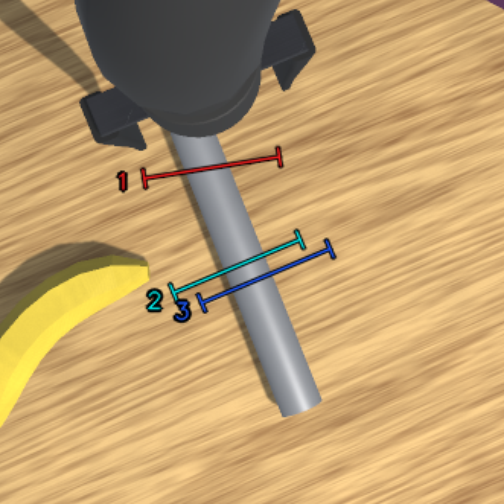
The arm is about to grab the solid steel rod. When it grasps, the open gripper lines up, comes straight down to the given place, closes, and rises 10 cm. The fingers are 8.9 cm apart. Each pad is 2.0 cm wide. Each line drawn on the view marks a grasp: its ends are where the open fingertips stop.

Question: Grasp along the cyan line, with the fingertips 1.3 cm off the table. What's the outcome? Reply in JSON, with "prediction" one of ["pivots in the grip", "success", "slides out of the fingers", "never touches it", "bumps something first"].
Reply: {"prediction": "success"}
